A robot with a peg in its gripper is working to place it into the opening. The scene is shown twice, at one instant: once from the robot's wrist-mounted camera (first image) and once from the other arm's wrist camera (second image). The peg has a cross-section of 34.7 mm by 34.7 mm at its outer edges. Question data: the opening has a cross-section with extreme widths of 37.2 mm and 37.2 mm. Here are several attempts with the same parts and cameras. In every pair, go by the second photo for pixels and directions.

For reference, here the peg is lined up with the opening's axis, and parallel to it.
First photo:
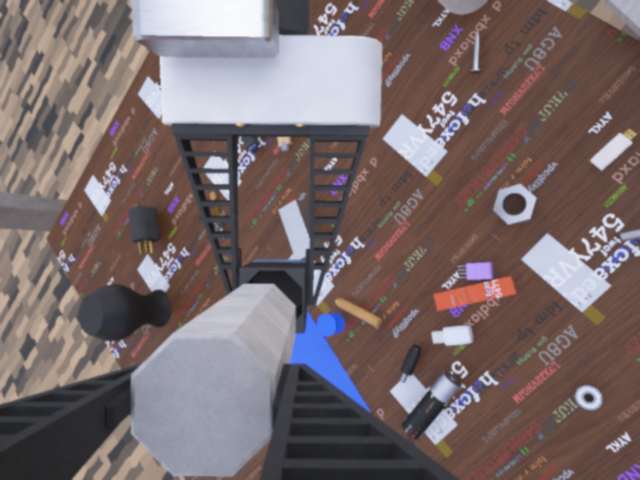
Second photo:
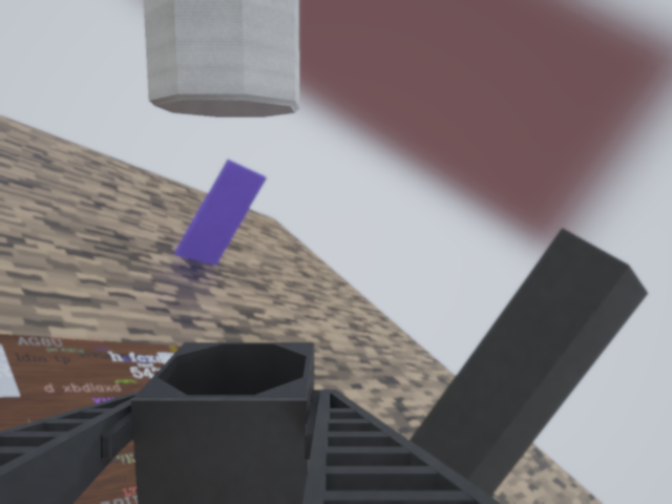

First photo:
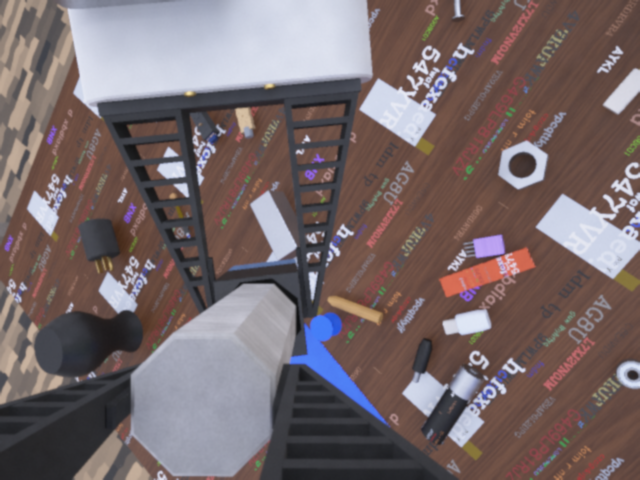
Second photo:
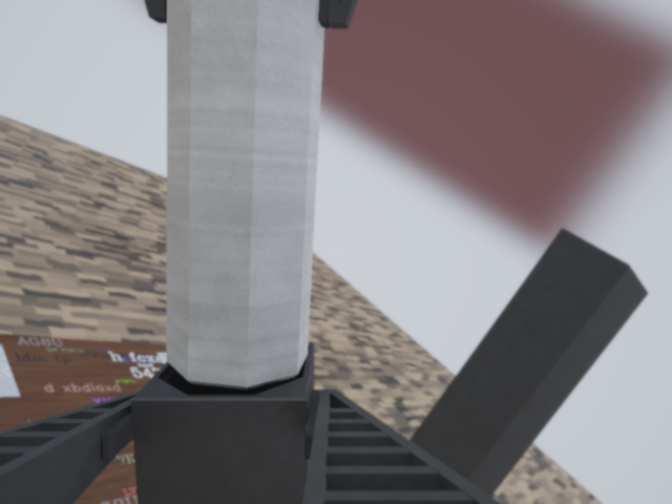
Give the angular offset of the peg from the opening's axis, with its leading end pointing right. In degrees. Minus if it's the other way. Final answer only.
-3
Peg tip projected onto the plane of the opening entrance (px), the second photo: [239, 365]

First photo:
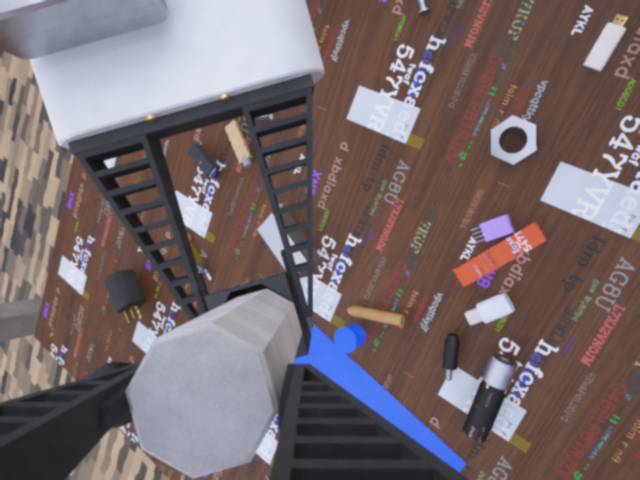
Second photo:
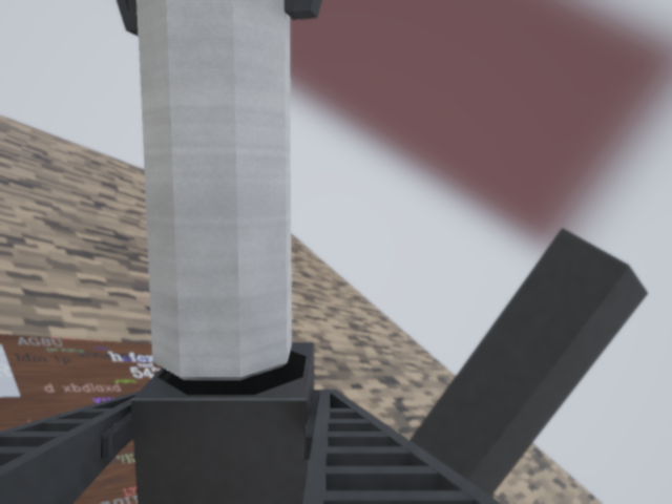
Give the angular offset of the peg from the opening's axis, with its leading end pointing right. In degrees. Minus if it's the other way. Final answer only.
0
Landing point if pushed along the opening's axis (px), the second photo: [226, 363]

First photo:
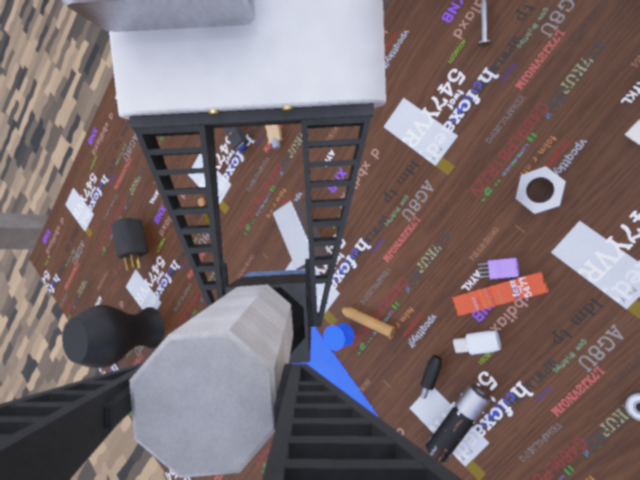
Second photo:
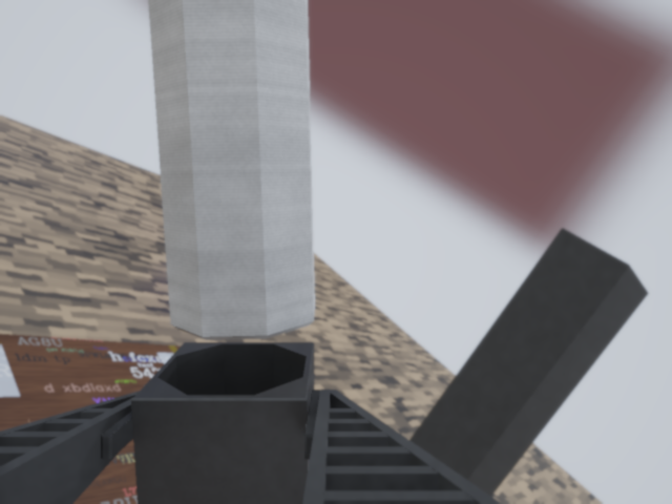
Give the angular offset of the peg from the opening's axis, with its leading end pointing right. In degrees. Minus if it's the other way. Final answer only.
1
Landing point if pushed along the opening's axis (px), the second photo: [248, 372]

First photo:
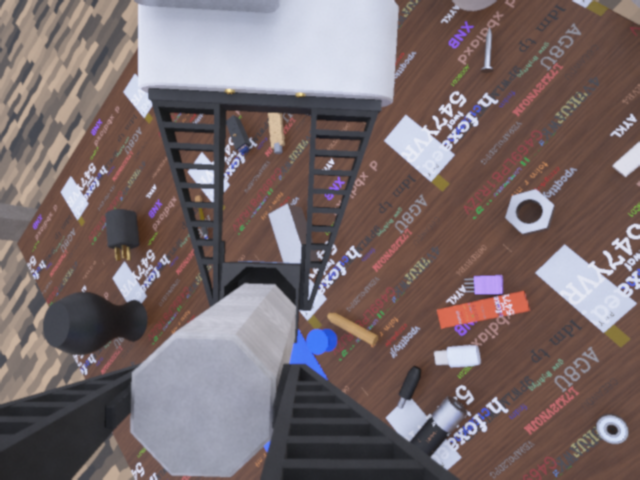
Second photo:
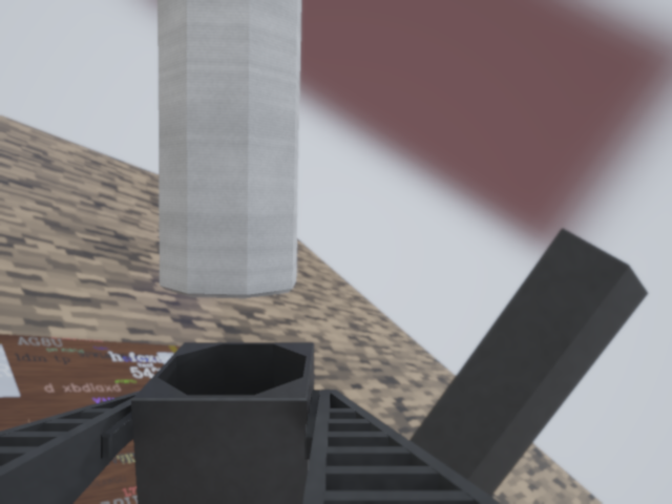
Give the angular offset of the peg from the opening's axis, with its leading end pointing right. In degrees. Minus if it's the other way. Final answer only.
-2
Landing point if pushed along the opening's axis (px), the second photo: [233, 358]

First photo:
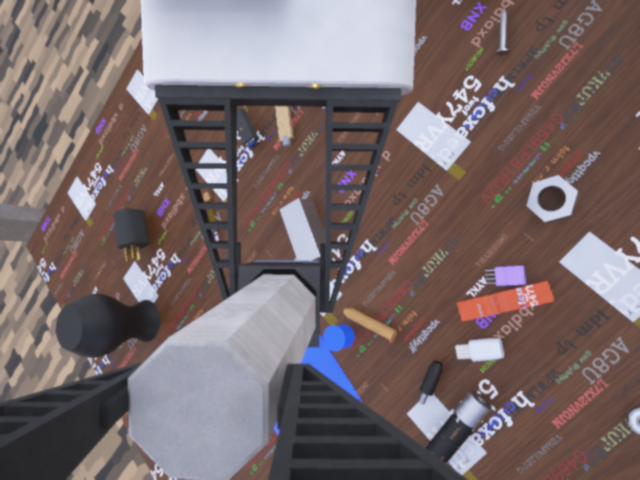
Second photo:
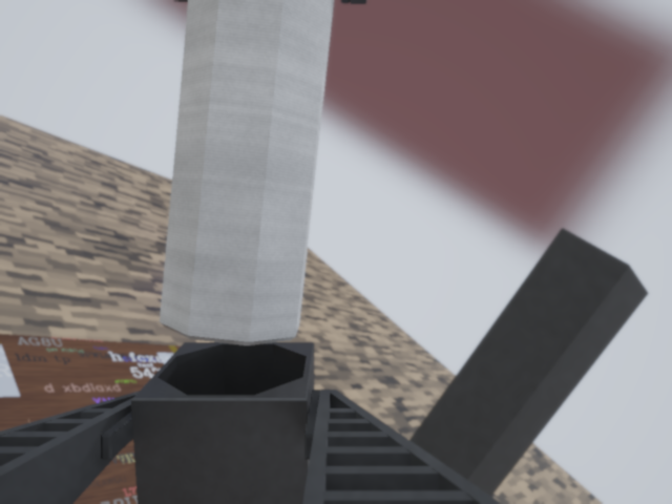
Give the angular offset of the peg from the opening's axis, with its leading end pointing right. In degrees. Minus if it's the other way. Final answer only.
-7
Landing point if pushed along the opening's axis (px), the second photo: [233, 365]
